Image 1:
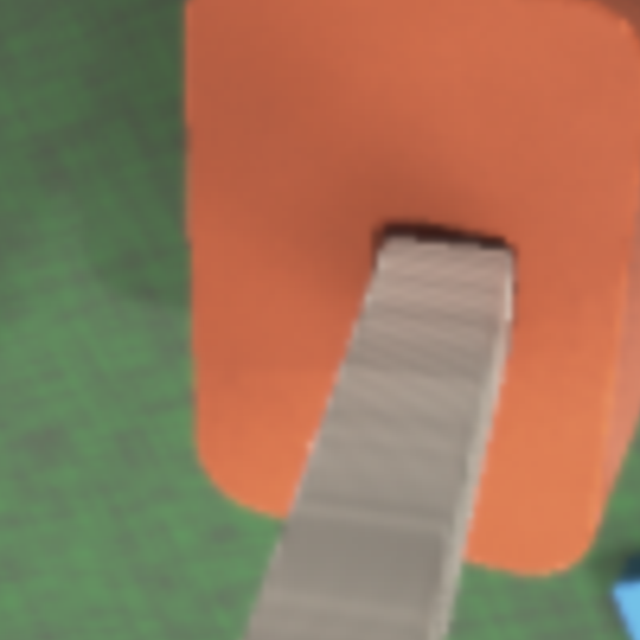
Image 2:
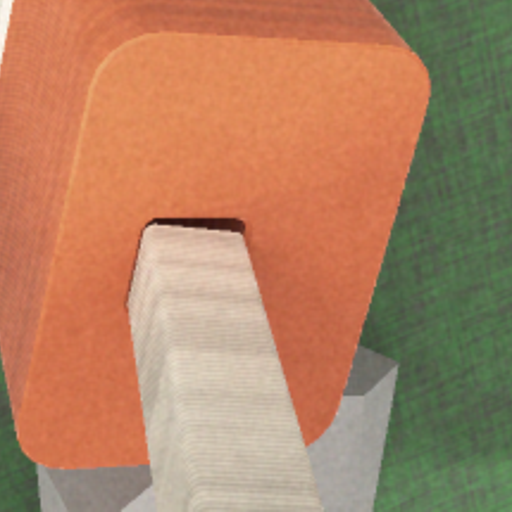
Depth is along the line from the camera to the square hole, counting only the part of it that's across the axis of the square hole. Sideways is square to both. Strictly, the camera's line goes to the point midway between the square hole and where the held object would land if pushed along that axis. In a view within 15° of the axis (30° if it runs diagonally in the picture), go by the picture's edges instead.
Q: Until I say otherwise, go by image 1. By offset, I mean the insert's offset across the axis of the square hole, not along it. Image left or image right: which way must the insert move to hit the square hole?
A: Image left

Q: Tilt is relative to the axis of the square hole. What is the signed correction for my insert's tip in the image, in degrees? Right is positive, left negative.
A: 8°

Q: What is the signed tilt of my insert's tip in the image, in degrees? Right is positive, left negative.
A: -8°

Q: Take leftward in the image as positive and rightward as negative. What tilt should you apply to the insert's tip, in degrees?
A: -8°
